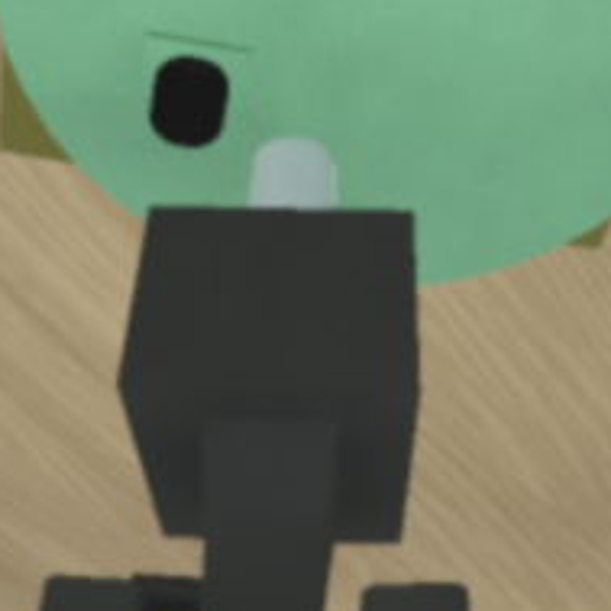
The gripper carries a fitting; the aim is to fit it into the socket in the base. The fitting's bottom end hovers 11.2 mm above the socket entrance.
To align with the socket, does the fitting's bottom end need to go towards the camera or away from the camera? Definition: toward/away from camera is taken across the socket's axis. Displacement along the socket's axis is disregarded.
Towards

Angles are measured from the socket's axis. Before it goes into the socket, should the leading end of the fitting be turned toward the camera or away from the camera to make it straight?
away

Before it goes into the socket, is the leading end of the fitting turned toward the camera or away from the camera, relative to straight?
toward

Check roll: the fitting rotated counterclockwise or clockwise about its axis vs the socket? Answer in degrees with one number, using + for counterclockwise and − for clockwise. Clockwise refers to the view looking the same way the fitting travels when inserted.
11.6

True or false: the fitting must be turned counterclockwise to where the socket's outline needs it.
False

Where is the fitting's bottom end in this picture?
(294, 176)

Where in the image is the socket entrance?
(189, 103)

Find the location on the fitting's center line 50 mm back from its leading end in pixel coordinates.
(271, 529)

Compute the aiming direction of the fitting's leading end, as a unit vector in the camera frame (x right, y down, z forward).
[0.03, -0.69, 0.73]

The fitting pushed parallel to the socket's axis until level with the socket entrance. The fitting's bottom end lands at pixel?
(296, 130)

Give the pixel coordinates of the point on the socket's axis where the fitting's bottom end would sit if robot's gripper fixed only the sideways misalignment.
(179, 148)
